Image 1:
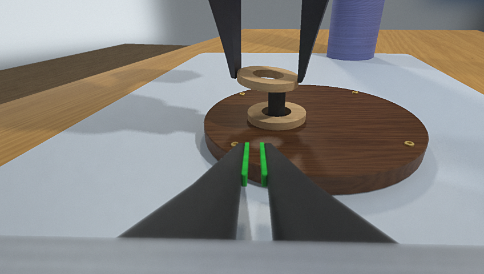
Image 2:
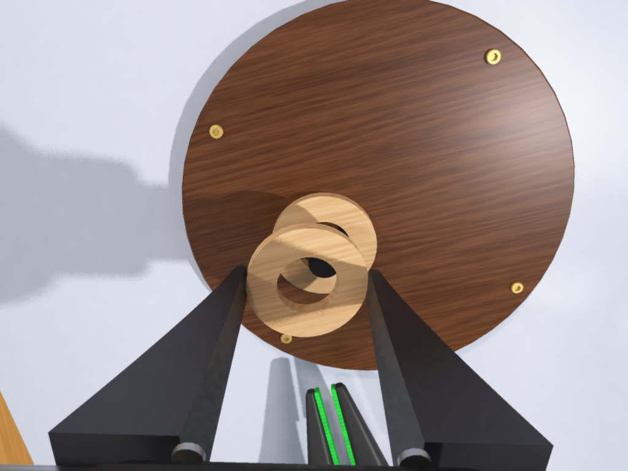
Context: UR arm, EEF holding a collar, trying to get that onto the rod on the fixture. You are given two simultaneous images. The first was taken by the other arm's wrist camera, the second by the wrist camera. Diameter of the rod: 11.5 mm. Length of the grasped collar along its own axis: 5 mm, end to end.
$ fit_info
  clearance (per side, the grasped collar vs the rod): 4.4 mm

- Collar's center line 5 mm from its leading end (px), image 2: [307, 285]
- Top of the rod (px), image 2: [324, 263]
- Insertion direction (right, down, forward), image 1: [0.03, 0.88, 0.47]
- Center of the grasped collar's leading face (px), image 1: [267, 82]
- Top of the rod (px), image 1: [277, 91]
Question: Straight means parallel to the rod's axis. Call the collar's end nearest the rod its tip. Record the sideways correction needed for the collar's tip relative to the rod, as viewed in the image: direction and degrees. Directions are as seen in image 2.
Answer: Right, 6°
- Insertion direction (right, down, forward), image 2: [0.00, -0.38, 0.92]
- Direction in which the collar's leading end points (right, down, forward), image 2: [-0.10, -0.38, 0.92]
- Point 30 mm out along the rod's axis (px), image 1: [278, 44]
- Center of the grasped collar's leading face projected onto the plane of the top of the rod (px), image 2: [306, 269]
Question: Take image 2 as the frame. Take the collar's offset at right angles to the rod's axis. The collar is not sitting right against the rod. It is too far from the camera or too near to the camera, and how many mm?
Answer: Too far from the camera, by 2.1 mm.
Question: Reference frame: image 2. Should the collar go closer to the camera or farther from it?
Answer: Closer
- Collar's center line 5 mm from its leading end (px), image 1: [268, 74]
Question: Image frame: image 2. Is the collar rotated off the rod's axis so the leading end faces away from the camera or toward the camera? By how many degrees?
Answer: 0 degrees
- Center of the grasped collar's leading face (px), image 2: [306, 278]
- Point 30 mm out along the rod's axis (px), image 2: [326, 309]
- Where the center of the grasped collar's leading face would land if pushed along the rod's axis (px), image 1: [267, 91]
